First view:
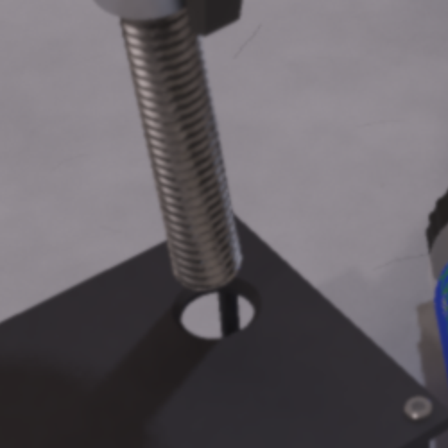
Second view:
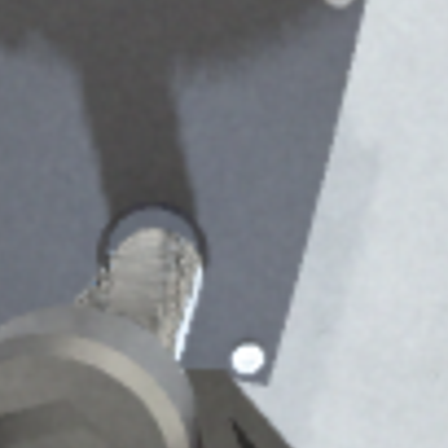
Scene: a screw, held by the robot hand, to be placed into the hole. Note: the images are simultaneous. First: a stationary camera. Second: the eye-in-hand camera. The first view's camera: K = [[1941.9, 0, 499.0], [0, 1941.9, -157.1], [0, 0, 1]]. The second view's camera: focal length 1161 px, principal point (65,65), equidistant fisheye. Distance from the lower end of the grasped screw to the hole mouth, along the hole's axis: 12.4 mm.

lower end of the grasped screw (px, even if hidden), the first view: (207,265)
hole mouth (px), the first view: (216,306)
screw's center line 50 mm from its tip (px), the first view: (178,114)
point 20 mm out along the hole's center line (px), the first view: (211,240)
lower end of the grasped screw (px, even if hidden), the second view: (156,272)
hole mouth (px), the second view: (152,255)
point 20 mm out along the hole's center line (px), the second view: (149,291)
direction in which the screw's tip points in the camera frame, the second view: [0.17, 0.00, 0.99]
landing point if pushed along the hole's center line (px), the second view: (158,250)
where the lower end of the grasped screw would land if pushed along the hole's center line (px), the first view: (211,306)
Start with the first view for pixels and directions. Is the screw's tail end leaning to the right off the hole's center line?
no
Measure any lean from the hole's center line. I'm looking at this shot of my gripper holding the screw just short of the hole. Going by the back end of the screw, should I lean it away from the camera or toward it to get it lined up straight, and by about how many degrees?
Away from the camera, 9°
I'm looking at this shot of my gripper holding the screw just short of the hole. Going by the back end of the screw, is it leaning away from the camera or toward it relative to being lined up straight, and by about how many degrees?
Toward the camera, 9°
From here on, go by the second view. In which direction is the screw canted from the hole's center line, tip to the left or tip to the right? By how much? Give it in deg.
right, 4 deg
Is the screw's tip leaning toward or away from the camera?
It's leaning away from the camera.
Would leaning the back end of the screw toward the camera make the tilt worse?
Yes
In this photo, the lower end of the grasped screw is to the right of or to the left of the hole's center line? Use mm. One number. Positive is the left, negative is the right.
-0.9
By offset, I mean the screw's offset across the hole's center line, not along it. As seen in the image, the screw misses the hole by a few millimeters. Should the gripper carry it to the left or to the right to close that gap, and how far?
To the left, 0.9 mm
